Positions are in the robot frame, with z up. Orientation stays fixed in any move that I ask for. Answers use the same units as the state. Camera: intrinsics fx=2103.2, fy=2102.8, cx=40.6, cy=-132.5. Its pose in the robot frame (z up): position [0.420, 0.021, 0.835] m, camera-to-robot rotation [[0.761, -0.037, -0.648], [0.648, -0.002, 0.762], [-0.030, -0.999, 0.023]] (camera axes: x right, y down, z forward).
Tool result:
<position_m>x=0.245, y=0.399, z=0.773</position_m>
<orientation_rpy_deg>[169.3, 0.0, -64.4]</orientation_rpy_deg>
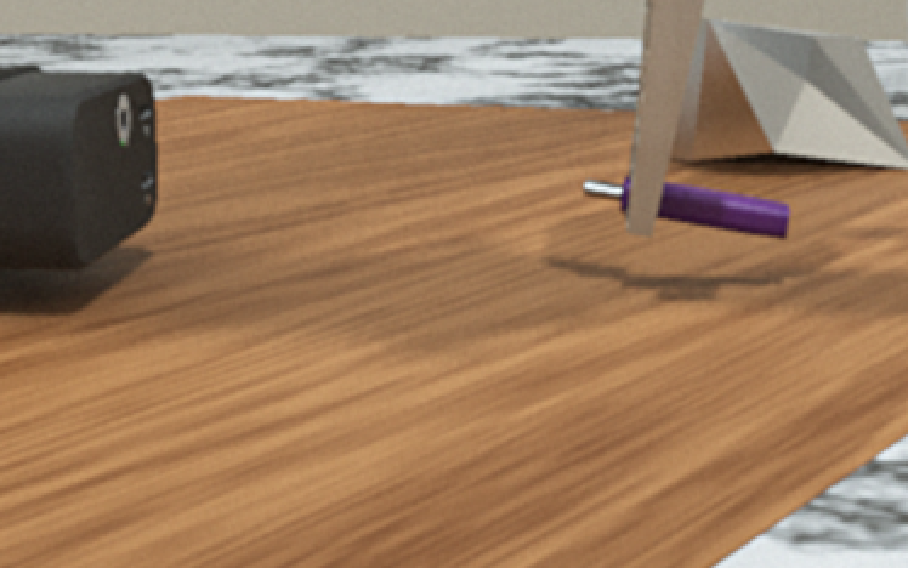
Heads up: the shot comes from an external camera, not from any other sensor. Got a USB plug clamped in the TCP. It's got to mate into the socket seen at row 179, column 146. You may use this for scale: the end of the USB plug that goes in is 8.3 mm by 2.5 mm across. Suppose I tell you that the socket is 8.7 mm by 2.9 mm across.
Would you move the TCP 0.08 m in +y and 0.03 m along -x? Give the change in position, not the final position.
x=-0.030, y=0.080, z=0.000
